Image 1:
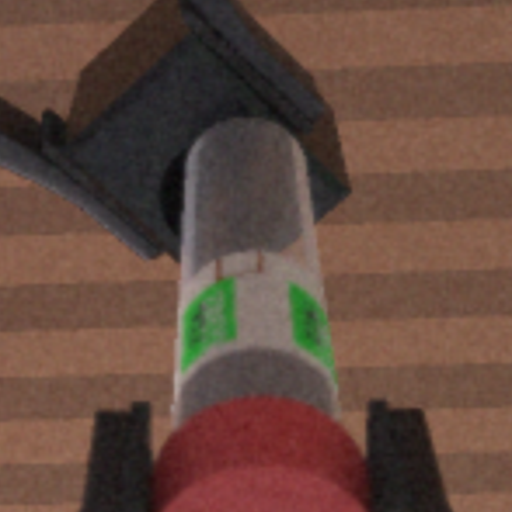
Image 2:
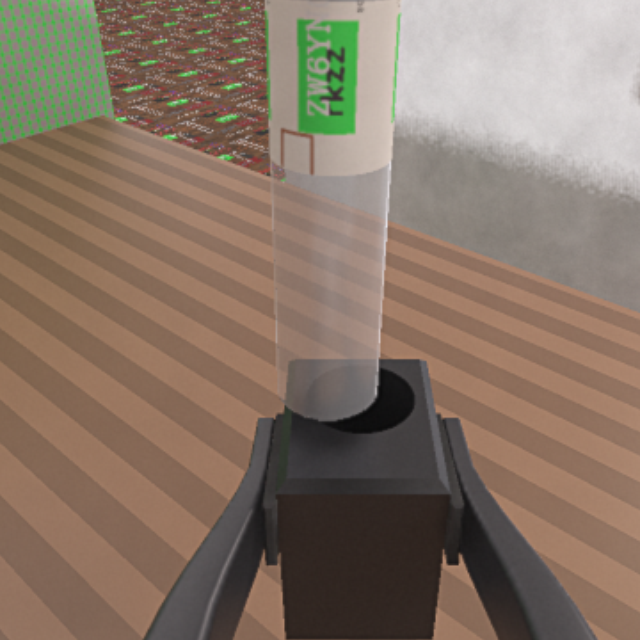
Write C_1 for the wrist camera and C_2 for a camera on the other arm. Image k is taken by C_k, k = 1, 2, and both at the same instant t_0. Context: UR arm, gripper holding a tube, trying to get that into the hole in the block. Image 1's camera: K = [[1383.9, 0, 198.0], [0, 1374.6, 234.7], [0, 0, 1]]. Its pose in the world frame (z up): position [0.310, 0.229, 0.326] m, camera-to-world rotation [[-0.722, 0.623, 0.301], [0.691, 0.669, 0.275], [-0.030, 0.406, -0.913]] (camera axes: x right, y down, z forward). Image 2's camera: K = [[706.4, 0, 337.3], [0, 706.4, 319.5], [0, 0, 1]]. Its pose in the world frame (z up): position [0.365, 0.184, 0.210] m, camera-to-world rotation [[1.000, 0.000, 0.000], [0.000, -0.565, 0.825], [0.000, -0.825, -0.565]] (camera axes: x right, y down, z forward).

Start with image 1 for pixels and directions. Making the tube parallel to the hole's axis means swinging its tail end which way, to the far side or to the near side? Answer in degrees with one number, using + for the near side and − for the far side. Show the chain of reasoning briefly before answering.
Tip at [245, 170]
50 mm back along its center line: [253, 332]
If it were straight, that would be at [254, 324]
The difference has a component of 8.5 px to the far side
At about 7.0 px/mm, that's 8.5 / 7.0 = 1.2 mm
Its tail end leans asin(1.2 / 50) = 1° that way, so its tip points to the near side
So: 1
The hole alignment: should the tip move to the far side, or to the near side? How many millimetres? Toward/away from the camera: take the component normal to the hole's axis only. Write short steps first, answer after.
Image 1: tip at [245, 170], hole at [224, 196]
Image 2: tip at [327, 391], hole at [360, 397]
Let g be the gap along the axis, d the offset away from image 1's camera, and s the offset to the right in image 1
s ≈ 3.5 mm
In image 1 it looks -4.1 mm out along the axis: 0.4 g + 0.92 d - 0.02 s = -4.1
In image 2 it looks 0.9 mm out along the axis: 0.78 g + 0.49 d + 0.39 s = 0.9
Solving: g = 3.0 mm, d = -5.7 mm
So: Far side, 5.7 mm
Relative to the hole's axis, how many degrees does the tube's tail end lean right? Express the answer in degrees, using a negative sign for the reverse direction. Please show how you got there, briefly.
Tip at [245, 170]
50 mm back along its center line: [253, 332]
If it were straight, that would be at [254, 324]
The difference has a component of 2.1 px left
At about 8.06 px/mm, that's 2.1 / 8.06 = 0.3 mm
Its tail end leans asin(0.3 / 50) = 0° that way
So: 0
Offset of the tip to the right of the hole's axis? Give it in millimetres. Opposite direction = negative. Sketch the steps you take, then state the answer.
Tip at [245, 170], hole at [224, 196]
Gap along the axis ≈ 2.9 mm
Pushed straight in, it lands at [245, 163]
Its miss has a component of 22.1 px right
Scale that way ≈ 6.27 px/mm
Offset = 22.1 / 6.27 = 3.5 mm
So: 3.5
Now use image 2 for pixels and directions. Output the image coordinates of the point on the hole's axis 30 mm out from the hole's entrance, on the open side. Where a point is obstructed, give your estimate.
[363, 259]
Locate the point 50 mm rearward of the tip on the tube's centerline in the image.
[331, 129]
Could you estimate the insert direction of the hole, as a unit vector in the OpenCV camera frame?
[0.00, 0.84, 0.54]
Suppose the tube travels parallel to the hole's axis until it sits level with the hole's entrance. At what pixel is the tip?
[327, 403]
